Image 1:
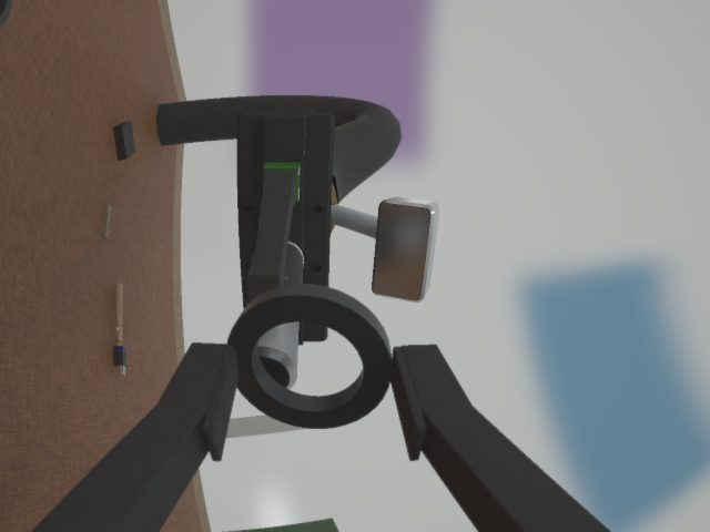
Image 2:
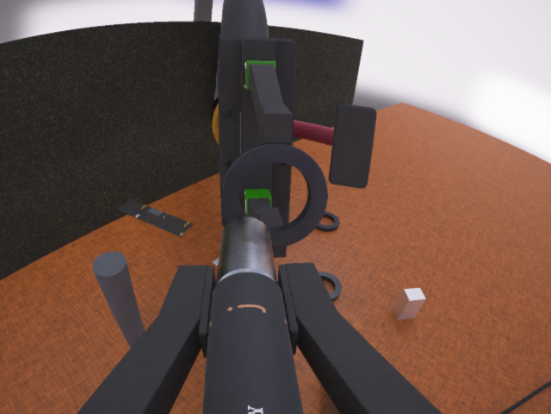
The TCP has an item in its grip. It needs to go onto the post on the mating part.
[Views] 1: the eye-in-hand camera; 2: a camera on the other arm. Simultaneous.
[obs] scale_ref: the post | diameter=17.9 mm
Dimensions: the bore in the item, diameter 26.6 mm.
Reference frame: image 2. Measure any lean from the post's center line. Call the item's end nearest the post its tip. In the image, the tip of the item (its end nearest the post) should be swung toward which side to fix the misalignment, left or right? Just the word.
left

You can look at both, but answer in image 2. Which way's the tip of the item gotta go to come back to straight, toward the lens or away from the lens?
Away

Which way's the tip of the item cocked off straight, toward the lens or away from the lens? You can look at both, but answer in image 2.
Toward

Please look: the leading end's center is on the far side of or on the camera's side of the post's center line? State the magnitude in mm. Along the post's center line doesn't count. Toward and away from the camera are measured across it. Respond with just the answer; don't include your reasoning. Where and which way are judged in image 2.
11.2 mm to the camera's side

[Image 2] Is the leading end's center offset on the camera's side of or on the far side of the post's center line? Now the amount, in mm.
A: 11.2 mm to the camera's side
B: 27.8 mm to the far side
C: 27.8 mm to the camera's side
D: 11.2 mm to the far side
A
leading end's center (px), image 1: [310, 355]
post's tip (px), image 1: [264, 377]
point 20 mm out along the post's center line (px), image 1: [258, 429]
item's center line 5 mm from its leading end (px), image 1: [307, 367]
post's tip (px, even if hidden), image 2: [245, 235]
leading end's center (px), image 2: [275, 198]
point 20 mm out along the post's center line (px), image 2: [245, 211]
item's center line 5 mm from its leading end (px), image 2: [274, 194]
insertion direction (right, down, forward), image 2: [0.10, 0.43, -0.90]
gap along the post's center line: 5.4 mm
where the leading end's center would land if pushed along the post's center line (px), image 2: [277, 204]
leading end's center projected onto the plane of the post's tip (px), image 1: [310, 343]
